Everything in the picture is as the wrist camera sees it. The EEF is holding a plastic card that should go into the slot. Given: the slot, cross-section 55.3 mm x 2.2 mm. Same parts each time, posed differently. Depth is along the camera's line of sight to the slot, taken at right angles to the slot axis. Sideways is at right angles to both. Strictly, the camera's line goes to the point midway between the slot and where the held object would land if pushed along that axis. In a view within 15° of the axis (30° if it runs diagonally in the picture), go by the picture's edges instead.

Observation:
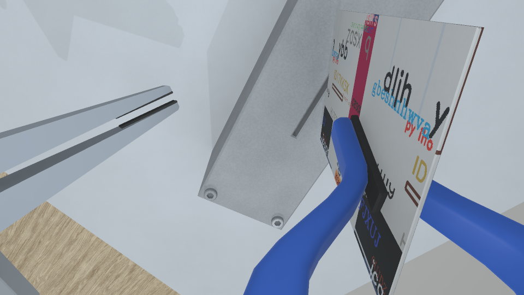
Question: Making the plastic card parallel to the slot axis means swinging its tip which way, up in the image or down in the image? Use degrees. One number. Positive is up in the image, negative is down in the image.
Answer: 1
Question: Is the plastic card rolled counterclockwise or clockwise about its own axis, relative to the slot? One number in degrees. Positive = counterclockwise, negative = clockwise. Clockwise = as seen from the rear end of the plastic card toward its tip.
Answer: 25
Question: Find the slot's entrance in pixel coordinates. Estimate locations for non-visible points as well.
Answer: [326, 85]
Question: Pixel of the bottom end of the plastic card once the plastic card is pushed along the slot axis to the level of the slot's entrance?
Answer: [327, 78]

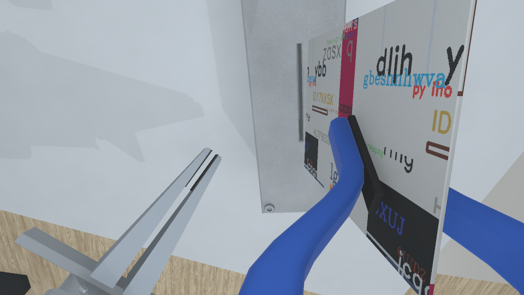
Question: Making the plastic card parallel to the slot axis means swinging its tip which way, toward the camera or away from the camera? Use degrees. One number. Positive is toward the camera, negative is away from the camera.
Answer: 11
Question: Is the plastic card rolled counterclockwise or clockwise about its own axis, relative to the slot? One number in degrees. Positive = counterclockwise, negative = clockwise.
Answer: -5
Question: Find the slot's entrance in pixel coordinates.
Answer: [300, 96]
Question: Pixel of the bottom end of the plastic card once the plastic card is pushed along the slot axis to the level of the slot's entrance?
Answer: [301, 83]

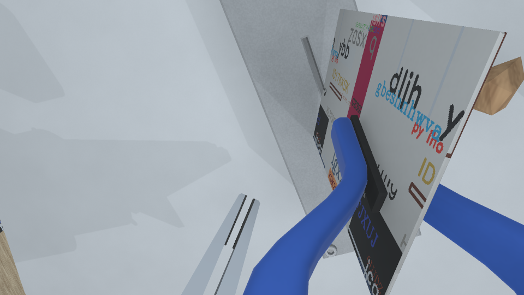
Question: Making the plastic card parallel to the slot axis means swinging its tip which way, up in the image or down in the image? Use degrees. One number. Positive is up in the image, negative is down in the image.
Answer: -7
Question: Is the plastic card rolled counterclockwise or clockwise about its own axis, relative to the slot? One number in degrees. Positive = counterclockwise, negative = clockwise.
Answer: -29
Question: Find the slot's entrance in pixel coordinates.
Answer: [325, 99]
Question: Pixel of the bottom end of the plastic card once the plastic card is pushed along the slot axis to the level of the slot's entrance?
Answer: [325, 78]

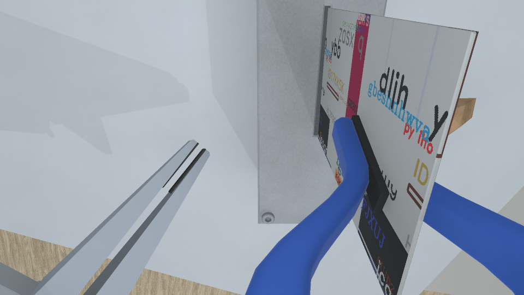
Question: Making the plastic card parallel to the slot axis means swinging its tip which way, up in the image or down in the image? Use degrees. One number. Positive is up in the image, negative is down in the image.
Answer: 0
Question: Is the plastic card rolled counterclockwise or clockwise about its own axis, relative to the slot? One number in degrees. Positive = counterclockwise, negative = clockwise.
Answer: 1
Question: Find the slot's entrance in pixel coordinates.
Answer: [321, 77]
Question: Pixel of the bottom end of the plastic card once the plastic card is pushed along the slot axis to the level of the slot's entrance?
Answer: [322, 77]

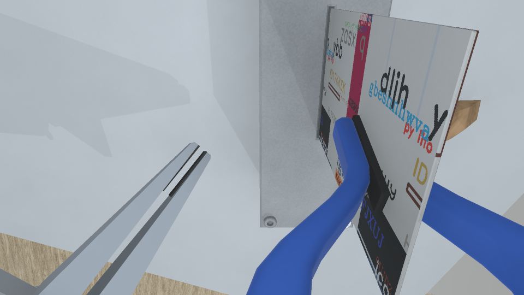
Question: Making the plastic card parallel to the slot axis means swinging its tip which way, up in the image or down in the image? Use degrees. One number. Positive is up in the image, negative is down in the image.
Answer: 0
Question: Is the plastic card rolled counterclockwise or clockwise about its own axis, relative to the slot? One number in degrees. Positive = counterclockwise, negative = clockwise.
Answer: 0
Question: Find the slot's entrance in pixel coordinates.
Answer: [325, 79]
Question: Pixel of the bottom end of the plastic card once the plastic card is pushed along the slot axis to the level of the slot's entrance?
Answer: [325, 79]

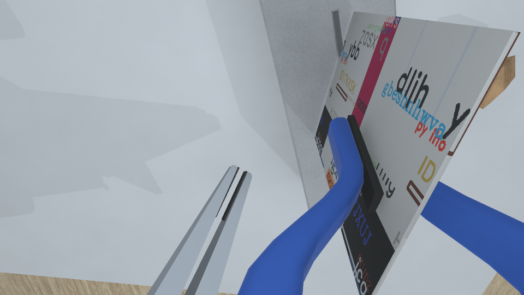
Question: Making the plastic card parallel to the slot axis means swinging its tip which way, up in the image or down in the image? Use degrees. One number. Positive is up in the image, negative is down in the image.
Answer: 1
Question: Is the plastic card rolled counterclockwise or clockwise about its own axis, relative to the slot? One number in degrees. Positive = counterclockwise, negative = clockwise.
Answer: -26
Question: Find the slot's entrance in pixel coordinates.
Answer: [345, 80]
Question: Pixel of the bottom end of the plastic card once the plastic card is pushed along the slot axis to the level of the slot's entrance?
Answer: [332, 79]

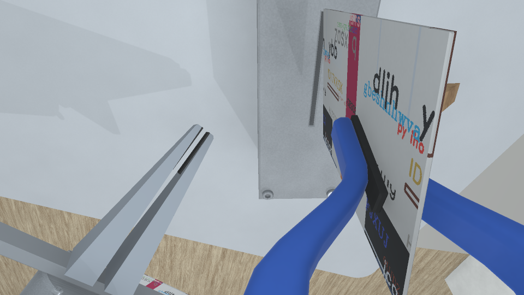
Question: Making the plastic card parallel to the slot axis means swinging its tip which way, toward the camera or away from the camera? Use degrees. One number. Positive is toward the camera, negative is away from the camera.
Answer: 8
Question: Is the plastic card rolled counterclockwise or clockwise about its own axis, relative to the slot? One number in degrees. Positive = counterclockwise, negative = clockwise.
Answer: 5
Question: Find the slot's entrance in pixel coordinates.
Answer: [317, 75]
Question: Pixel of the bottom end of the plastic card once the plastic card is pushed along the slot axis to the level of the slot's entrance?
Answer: [318, 66]

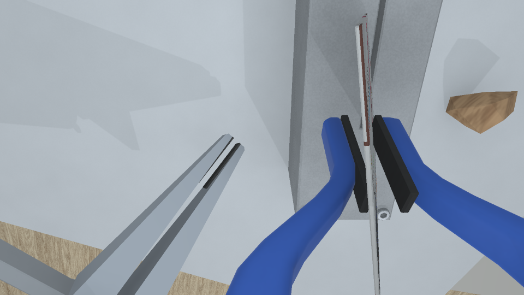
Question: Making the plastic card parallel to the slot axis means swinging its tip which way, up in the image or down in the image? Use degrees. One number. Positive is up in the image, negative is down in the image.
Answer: 1
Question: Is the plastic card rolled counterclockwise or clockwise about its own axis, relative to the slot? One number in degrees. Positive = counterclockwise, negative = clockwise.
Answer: 12
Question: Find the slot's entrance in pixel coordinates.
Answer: [372, 66]
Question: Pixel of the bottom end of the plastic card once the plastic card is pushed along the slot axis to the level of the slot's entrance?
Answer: [368, 81]
